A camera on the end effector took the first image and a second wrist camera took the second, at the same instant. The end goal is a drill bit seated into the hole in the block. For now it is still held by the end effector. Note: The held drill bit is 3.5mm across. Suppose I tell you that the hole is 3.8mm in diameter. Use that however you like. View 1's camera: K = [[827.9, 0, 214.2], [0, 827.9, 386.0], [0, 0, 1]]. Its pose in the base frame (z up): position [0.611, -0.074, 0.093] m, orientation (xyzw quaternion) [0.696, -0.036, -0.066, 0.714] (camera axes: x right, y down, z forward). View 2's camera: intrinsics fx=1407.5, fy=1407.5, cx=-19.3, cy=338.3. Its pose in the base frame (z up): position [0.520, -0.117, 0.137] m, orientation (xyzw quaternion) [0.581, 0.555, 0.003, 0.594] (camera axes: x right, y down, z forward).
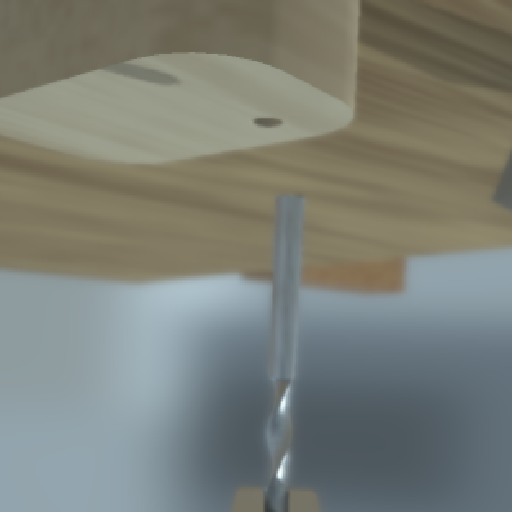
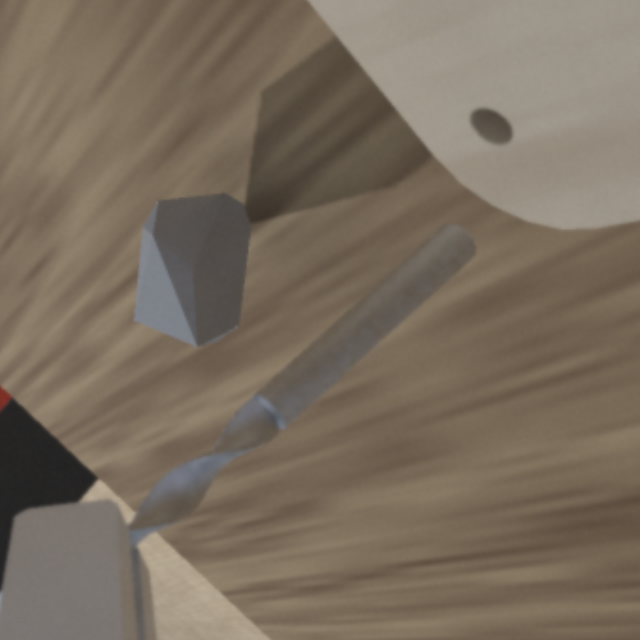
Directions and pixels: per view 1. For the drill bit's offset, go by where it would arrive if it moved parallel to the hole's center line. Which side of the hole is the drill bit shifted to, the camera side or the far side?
The camera side, 2.7 mm.

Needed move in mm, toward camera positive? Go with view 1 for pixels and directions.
-2.7 mm

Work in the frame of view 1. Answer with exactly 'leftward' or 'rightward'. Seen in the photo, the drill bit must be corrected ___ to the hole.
leftward

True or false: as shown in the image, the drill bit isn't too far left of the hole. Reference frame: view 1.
True

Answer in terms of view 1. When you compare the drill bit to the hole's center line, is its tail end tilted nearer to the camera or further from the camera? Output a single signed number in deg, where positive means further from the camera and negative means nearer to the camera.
8.5
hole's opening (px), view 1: (266, 122)
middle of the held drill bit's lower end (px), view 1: (290, 194)
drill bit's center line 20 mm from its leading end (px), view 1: (282, 360)
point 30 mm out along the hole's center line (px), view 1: (256, 367)
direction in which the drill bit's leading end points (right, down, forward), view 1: [0.03, -0.98, -0.18]
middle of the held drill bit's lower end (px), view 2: (461, 238)
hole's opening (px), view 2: (491, 126)
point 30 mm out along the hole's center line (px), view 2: (275, 382)
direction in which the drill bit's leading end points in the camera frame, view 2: [0.75, -0.63, 0.20]
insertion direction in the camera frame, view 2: [0.66, -0.69, 0.29]
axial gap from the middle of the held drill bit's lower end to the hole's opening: 9.2 mm
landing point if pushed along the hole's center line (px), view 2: (523, 163)
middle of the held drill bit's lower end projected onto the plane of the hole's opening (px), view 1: (293, 116)

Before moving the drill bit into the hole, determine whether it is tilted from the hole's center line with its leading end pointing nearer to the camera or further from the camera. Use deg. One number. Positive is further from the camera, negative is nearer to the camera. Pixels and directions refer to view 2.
-4.1

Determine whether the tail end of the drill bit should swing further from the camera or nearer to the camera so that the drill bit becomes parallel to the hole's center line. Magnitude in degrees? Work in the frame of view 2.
4.1° nearer
